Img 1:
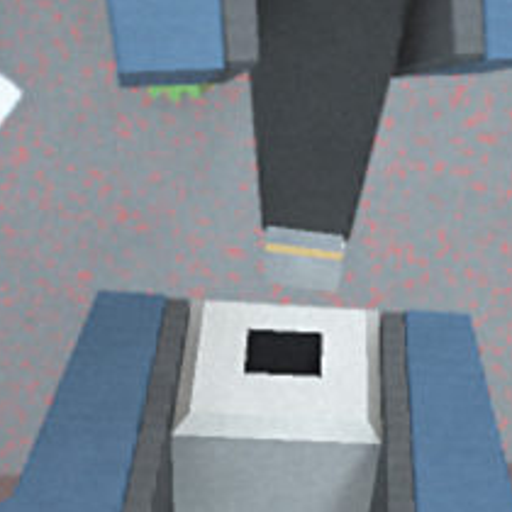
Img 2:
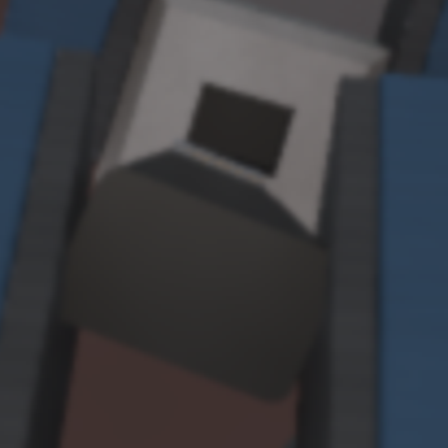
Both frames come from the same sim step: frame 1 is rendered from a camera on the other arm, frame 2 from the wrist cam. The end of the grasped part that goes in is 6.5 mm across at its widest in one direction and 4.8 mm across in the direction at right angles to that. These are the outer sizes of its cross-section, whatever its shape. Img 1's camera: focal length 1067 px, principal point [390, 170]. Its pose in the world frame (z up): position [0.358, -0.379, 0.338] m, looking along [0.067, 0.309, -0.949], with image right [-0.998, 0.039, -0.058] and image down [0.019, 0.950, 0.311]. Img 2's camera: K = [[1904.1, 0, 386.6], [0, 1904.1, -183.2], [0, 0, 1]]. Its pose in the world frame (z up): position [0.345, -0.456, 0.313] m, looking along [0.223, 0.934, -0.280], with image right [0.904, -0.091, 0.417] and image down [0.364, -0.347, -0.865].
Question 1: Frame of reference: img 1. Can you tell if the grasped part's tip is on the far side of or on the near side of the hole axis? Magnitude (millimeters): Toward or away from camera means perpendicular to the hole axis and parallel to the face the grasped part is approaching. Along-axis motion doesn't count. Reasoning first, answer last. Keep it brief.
Tip at [304, 269], hole at [284, 352]
Gap along the axis ≈ 7.1 mm
Pushed straight in, it lands at [299, 322]
Its miss has a component of 31.0 px to the far side
Scale that way ≈ 8.21 px/mm
Offset = 31.0 / 8.21 = 3.8 mm
Answer: 3.8 mm to the far side
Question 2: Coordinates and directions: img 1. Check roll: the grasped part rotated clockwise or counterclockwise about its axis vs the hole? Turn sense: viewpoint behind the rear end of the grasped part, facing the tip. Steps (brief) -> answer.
Across its tip, its midline runs from [268, 265] to [339, 274]
Matched to the hole, that would run from [267, 267] to [339, 271]
So it's rolled about 6° clockwise
Answer: Clockwise
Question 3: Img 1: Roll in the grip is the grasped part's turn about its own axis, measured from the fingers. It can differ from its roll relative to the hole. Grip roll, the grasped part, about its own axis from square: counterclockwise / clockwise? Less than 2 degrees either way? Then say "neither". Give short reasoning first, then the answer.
Across its tip, its midline runs from [268, 265] to [339, 274]
Square in the fingers, that would run from [268, 272] to [339, 266]
So it's rolled about 17° clockwise
Answer: Clockwise
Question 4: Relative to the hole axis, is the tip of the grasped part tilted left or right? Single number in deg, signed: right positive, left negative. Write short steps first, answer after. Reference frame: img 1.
Tip at [304, 269]
20 mm back along its center line: [319, 91]
If it were straight, that would be at [319, 91]
The difference has a component of 0.0 px right
At about 12.75 px/mm, that's 0.0 / 12.75 = 0.0 mm
Its rear end leans asin(0.0 / 20) = 0° that way
Answer: 0
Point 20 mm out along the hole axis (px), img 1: [296, 190]
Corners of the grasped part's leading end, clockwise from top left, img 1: [272, 246], [342, 255], [336, 293], [263, 284]
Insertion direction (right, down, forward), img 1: [-0.11, 0.76, 0.64]
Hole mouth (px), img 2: [238, 130]
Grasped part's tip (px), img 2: [205, 187]
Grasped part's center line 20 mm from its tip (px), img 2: [200, 233]
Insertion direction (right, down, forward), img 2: [-0.08, 0.06, 0.99]
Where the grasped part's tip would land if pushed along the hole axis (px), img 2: [207, 174]
